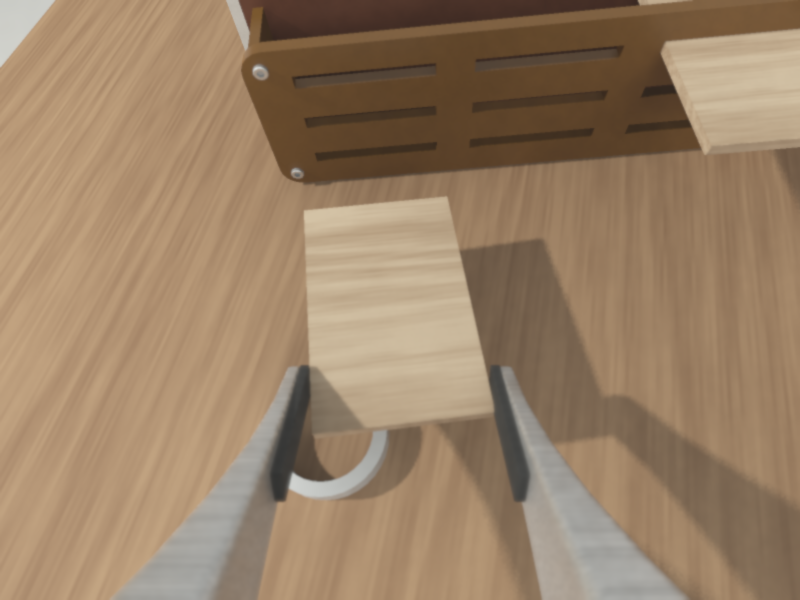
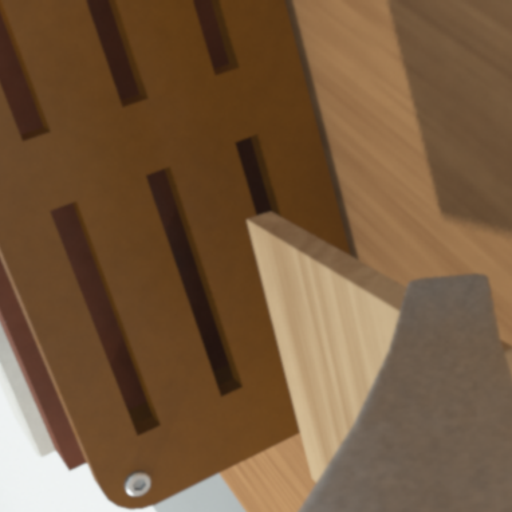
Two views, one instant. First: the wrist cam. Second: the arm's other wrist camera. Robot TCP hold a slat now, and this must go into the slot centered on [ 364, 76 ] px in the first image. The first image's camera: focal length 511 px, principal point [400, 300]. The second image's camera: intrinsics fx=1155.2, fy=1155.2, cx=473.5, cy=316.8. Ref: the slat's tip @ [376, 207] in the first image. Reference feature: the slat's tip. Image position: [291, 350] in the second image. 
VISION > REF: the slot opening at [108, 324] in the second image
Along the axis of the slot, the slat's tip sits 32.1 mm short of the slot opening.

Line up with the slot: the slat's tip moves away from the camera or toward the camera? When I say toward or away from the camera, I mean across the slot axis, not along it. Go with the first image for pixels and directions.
toward
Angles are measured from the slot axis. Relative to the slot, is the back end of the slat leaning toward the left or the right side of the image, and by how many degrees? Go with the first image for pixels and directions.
Toward the right side, 4 degrees
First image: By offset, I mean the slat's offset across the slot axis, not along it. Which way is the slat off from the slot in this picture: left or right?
right
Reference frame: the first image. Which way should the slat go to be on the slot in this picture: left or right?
left
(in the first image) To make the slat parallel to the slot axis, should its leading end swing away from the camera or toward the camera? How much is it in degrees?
toward, 3 degrees
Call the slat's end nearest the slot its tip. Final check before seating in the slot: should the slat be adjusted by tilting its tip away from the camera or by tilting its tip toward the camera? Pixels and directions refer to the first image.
It should be adjusted by tilting its tip 3° toward the camera.
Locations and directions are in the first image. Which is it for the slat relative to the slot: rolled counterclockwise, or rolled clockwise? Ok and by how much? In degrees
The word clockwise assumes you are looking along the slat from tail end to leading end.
clockwise, 4 degrees
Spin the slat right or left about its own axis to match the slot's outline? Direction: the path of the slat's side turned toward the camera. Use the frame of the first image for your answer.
left
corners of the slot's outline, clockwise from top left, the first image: [291, 76], [436, 63], [436, 75], [295, 88]
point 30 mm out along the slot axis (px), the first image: [367, 160]
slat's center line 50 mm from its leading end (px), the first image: [398, 379]
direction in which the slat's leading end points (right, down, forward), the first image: [-0.12, -0.86, 0.50]
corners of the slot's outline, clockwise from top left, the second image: [49, 210], [76, 200], [161, 425], [137, 436]
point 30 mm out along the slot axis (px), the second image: [177, 397]
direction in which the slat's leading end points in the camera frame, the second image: [-0.49, -0.27, 0.83]
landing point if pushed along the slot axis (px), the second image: [204, 281]
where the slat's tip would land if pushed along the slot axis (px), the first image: [372, 120]
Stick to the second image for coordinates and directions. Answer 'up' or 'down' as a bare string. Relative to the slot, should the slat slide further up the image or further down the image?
down
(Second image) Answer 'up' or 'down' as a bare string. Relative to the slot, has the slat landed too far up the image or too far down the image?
up
